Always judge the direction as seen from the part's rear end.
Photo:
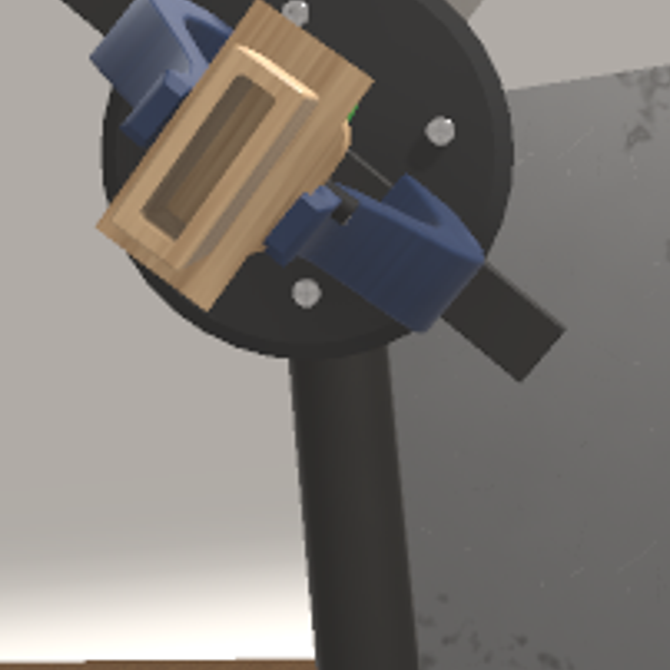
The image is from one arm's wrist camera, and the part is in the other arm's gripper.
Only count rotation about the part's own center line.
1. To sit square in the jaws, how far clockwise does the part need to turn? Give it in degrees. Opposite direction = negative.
-4
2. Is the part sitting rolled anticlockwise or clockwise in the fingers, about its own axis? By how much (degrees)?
4° clockwise
